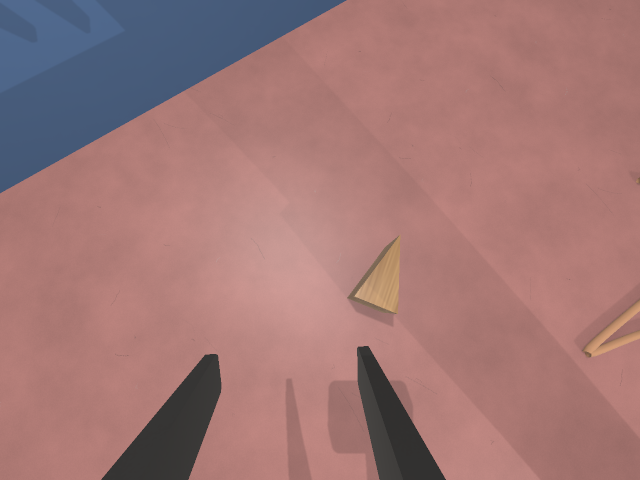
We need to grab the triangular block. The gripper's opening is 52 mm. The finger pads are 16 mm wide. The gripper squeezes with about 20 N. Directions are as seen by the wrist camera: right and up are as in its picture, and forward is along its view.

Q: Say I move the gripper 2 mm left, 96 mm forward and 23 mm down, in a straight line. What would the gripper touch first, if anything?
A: Nothing

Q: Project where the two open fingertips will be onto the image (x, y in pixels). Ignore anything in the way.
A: [264, 340] and [336, 336]

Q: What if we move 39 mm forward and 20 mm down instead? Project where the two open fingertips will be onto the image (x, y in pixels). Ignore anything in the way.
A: [246, 375] and [347, 370]

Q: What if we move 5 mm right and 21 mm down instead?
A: [232, 426] and [369, 417]

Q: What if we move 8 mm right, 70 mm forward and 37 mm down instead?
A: [271, 378] and [354, 373]

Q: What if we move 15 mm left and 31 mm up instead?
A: [179, 289] and [317, 282]

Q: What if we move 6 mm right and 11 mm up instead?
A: [236, 341] and [373, 334]

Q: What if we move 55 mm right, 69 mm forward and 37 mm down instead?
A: [347, 378] and [429, 373]

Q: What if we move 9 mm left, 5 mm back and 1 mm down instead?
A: [189, 380] and [333, 372]

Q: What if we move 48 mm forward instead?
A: [251, 329] and [345, 325]
